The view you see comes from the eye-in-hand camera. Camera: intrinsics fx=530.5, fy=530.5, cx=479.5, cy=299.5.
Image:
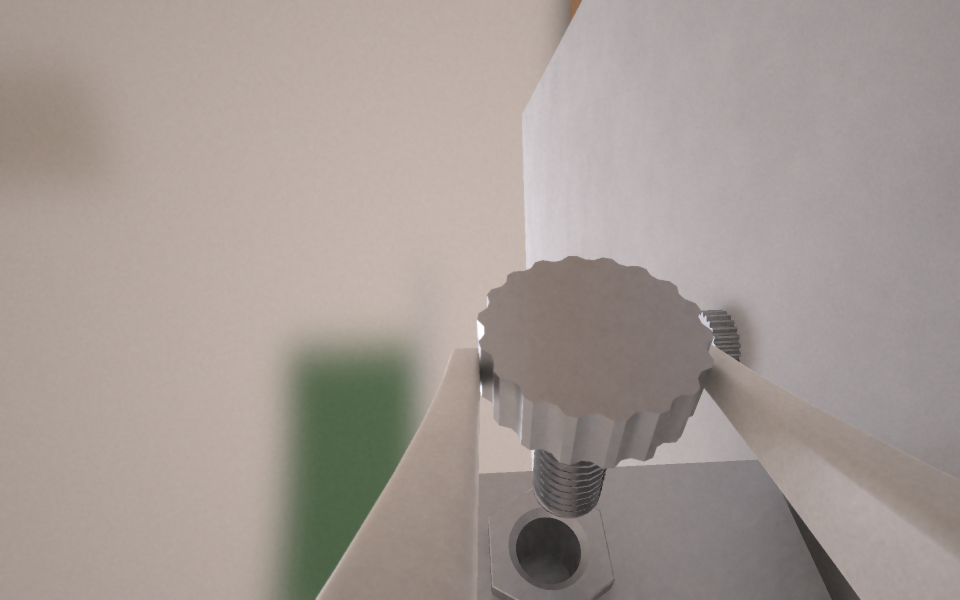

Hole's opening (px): (548,546)
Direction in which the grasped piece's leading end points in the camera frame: [0.02, 0.75, 0.66]

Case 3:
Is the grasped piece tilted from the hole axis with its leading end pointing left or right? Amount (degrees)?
0.8 deg right
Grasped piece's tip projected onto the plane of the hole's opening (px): (556,534)
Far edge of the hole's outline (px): (554,515)
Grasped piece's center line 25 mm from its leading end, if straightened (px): (577,427)
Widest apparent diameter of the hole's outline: 69 px
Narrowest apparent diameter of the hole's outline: 63 px
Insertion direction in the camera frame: [0.02, 0.72, 0.70]

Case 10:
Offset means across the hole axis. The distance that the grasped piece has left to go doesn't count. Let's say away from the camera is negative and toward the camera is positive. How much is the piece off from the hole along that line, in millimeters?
-3.5 mm

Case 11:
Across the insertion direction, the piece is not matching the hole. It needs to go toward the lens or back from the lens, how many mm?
Toward the lens, 3.5 mm.
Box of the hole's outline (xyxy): [516, 514, 581, 581]
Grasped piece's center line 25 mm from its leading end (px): (576,422)
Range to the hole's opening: 15.4 cm

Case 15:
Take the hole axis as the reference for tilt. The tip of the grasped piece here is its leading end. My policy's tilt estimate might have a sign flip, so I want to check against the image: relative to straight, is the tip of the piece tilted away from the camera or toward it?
The tip is tilted toward the camera.
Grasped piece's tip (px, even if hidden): (565,487)
